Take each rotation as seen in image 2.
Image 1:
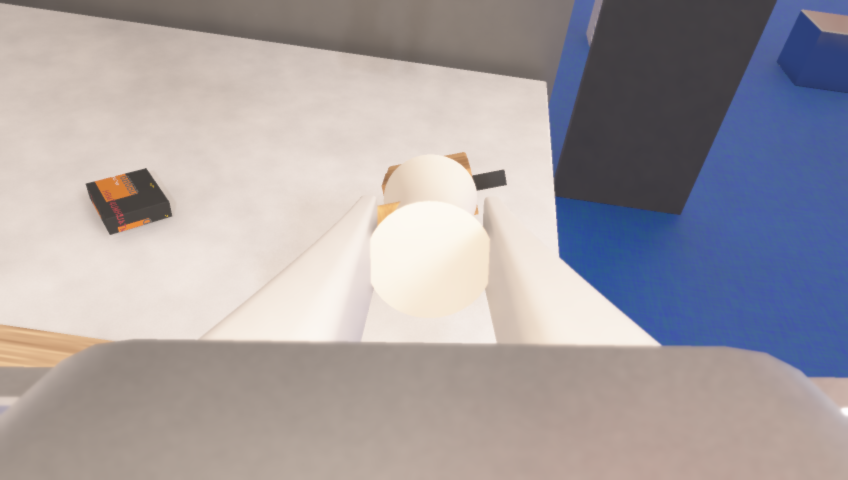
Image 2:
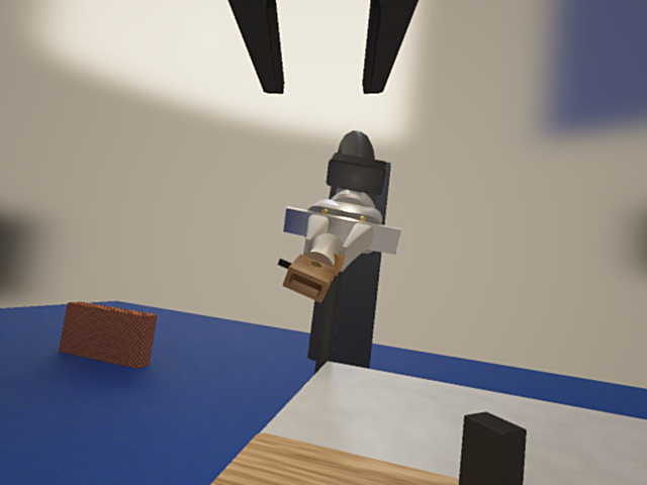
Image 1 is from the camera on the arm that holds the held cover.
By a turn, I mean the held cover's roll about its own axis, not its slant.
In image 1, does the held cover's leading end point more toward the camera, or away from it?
away
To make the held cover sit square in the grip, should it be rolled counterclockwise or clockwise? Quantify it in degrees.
12° counterclockwise
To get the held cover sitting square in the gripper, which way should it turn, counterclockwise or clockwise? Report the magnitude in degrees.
12° counterclockwise
